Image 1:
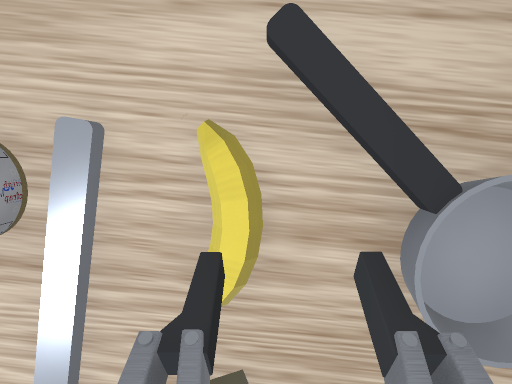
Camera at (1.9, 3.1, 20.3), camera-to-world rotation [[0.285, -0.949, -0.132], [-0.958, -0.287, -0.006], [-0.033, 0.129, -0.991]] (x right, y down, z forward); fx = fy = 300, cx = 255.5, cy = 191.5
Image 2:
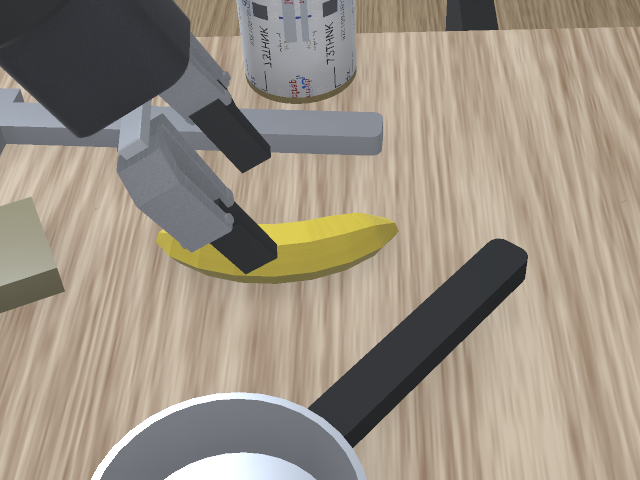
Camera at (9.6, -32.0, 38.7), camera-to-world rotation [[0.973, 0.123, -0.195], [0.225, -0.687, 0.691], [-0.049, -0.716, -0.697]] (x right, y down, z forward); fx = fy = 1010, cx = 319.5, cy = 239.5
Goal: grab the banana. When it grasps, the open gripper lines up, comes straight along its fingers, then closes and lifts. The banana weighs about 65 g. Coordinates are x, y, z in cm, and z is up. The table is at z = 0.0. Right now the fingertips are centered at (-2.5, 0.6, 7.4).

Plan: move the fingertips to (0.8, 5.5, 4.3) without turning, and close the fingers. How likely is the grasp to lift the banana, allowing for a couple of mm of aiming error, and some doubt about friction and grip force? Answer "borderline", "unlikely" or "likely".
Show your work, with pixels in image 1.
Open fingertips: (161, 160) and (272, 159)
Their height above the table: 4.3 cm
Way in: clear.
Between the pads: nothing. They close 1.6 cm short of it.
Answer: unlikely
